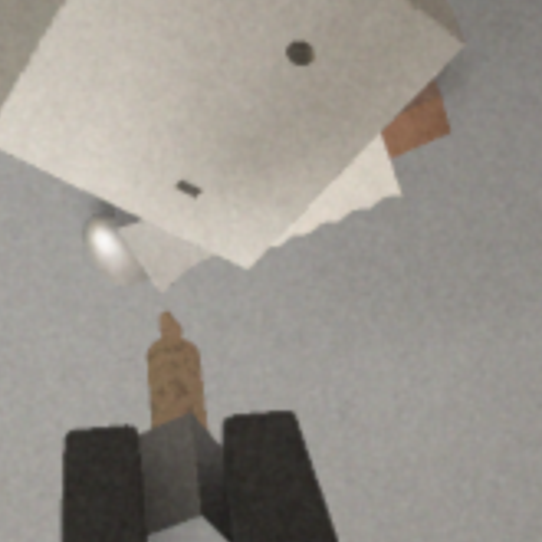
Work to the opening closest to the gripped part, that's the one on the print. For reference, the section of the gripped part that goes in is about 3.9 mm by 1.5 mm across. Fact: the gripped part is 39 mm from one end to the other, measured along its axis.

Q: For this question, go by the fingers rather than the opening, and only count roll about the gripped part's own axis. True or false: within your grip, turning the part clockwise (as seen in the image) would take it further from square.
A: False
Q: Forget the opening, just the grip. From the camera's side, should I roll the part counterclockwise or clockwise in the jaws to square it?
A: clockwise
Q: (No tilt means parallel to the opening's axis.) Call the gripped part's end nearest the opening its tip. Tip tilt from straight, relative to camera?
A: 2° away from the camera.
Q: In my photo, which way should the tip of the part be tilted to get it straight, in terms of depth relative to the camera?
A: Toward the camera
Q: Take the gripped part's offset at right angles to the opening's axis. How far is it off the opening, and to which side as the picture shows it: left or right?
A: 5 mm to the left
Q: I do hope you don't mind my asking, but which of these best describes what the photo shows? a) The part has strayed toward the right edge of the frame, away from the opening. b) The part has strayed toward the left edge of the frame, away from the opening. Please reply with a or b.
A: b
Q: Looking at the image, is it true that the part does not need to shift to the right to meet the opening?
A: No
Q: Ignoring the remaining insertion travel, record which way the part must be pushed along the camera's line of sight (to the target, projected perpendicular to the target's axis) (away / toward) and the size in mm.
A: Toward, 4 mm
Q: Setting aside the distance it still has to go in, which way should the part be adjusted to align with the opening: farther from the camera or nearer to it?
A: Nearer
